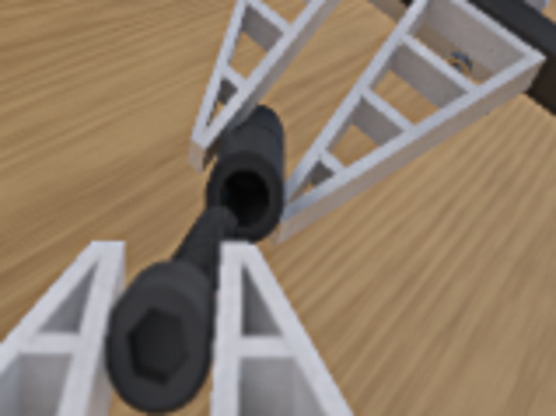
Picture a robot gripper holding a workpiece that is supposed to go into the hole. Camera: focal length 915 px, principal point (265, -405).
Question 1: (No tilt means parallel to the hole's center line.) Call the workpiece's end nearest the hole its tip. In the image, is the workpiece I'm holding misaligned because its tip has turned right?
Yes
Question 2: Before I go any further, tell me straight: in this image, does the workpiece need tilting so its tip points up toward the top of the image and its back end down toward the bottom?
Yes
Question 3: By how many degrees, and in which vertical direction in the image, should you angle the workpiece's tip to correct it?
2° up
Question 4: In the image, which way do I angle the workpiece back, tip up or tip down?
Tip up
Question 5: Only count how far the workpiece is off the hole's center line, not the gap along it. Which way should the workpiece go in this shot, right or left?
It should go right.
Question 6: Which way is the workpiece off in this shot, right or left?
It's off to the left.
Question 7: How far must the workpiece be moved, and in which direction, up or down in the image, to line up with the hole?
1.4 mm up
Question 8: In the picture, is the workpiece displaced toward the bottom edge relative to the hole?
Yes
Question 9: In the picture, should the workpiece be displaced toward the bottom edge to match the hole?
No
